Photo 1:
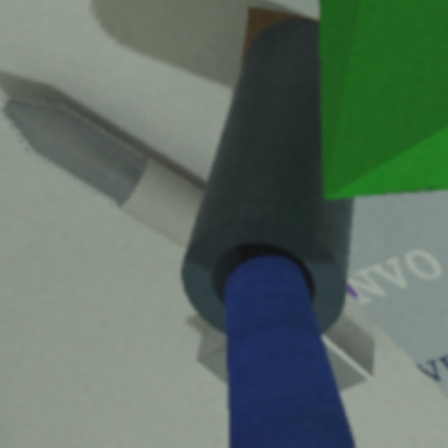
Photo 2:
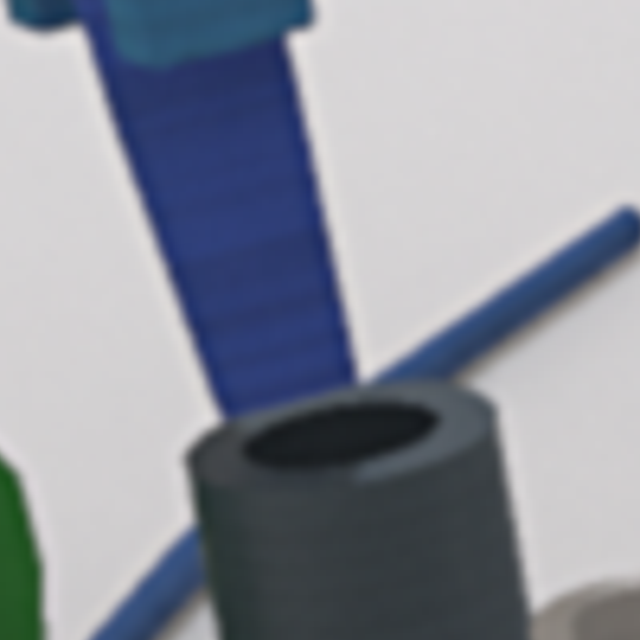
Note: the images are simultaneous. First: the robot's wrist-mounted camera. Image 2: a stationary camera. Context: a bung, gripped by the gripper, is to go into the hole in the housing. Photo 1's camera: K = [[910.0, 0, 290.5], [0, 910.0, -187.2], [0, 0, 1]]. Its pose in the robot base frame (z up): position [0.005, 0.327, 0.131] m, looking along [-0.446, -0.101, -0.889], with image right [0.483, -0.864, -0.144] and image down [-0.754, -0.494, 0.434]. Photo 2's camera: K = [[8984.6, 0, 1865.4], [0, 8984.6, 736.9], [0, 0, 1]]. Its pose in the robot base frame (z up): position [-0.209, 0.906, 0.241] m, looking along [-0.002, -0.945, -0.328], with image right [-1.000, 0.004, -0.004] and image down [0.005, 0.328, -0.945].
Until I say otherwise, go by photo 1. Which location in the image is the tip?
[264, 287]

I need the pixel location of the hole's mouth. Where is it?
[262, 284]

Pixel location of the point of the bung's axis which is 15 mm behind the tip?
[282, 392]

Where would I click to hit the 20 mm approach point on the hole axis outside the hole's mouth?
[235, 426]

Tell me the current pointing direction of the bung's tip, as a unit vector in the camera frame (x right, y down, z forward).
[-0.16, -0.33, 0.93]

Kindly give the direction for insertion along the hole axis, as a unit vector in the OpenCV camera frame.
[0.13, -0.33, 0.93]

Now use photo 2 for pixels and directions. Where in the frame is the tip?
[290, 400]

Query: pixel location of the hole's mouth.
[340, 435]

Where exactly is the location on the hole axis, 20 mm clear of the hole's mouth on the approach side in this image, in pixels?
[294, 172]

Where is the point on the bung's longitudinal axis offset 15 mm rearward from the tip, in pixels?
[232, 198]

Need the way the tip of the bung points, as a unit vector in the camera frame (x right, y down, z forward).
[0.25, 0.96, 0.12]

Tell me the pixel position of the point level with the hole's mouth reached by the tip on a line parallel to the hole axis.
[297, 443]

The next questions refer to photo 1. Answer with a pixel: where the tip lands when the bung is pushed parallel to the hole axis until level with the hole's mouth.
[268, 267]

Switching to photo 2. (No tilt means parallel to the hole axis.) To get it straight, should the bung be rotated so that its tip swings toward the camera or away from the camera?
Away from the camera

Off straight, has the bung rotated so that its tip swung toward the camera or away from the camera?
Toward the camera

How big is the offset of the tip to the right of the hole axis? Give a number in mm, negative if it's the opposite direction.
-3

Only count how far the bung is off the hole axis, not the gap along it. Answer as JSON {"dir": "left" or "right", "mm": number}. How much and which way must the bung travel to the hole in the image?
{"dir": "right", "mm": 3}

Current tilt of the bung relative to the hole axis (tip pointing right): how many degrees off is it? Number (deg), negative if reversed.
6

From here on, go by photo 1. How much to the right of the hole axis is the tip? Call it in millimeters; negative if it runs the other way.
0
